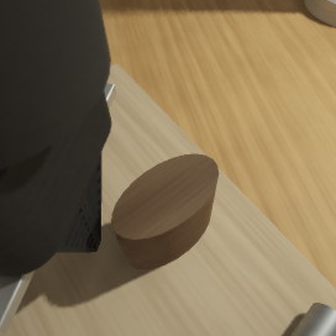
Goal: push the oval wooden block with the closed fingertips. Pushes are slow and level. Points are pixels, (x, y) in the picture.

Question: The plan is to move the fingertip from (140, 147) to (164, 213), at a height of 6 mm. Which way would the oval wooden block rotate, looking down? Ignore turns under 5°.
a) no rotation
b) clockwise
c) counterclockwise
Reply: a
